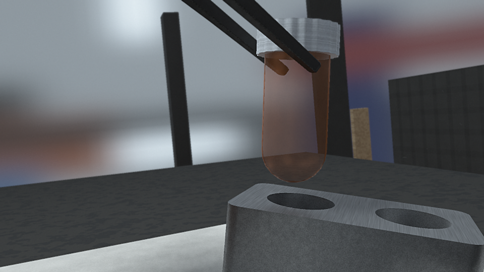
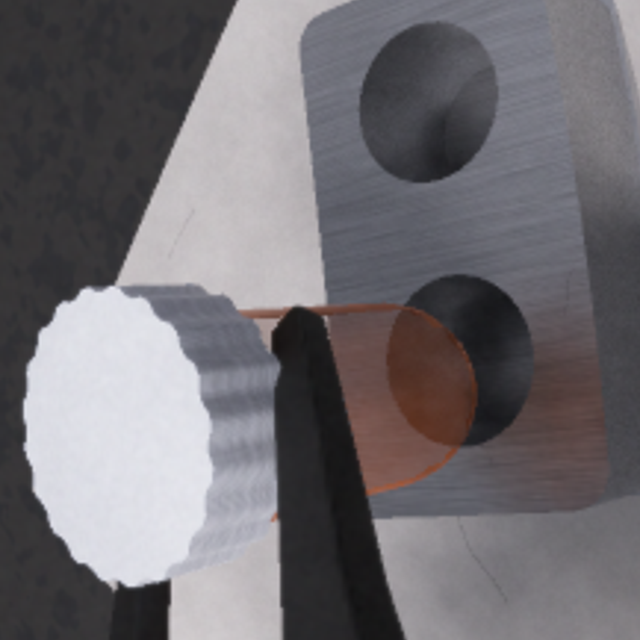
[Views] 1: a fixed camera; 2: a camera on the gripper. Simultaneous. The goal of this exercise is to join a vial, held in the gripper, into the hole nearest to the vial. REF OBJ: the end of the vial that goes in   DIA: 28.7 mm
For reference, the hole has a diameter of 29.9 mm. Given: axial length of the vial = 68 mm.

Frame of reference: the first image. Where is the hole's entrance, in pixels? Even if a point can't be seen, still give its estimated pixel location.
(300, 200)

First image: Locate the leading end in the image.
(292, 181)

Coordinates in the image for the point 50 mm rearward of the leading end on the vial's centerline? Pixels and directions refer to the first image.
(296, 68)

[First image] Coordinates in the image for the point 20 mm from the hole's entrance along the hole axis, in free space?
(304, 156)

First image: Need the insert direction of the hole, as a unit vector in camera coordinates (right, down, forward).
[-0.08, 0.99, 0.10]

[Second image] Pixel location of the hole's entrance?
(457, 360)

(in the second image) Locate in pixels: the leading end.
(434, 387)

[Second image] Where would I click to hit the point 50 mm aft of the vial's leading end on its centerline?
(219, 421)

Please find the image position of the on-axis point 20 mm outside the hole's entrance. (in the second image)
(391, 361)

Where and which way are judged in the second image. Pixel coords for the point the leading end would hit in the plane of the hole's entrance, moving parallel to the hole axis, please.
(458, 386)

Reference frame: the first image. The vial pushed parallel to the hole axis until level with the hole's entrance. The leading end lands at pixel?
(291, 199)

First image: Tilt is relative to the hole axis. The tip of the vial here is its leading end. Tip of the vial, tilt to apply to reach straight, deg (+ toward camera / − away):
-3°

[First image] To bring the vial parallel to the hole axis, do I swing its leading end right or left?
Left

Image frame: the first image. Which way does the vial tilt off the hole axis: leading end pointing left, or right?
Right

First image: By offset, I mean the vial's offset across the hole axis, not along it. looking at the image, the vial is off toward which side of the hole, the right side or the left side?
the left side

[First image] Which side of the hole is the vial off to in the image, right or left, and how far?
Left, 4.3 mm

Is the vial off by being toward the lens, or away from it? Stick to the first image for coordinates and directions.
Away from the lens, 1.0 mm.

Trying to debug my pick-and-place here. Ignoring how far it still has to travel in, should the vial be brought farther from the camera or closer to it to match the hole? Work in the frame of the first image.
Closer

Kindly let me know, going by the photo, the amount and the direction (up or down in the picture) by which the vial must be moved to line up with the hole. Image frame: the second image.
Up, 4.4 mm

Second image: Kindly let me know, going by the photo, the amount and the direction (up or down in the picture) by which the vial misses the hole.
Down, 4.4 mm
